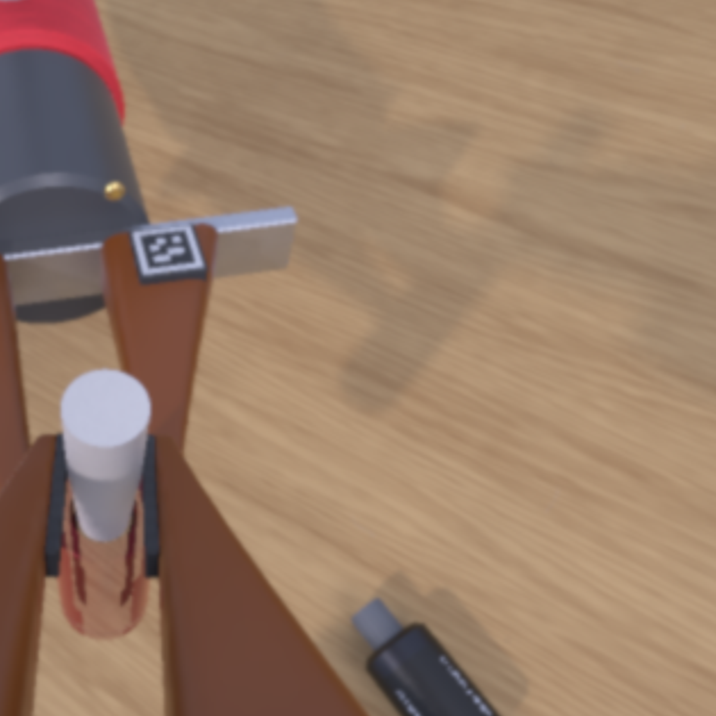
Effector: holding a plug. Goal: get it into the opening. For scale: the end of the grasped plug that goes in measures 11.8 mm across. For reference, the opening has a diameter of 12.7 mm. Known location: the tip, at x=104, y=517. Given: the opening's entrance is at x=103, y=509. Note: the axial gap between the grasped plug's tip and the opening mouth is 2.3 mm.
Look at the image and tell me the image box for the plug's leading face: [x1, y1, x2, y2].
[79, 494, 128, 541]
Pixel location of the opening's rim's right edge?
x=137, y=509
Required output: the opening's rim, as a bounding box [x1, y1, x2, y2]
[68, 478, 137, 542]
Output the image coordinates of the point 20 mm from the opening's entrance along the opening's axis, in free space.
x=102, y=457
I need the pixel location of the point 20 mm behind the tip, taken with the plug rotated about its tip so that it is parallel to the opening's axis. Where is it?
x=103, y=465
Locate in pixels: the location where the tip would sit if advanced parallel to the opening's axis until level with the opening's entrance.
x=104, y=523
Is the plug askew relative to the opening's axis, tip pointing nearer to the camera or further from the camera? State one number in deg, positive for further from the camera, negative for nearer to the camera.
+1.2
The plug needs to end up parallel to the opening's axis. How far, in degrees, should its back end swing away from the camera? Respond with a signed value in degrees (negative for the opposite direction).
+1.2
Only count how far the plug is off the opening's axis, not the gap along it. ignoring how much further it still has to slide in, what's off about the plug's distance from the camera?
it's too close
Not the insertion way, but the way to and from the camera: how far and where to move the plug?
2.6 mm farther from the camera
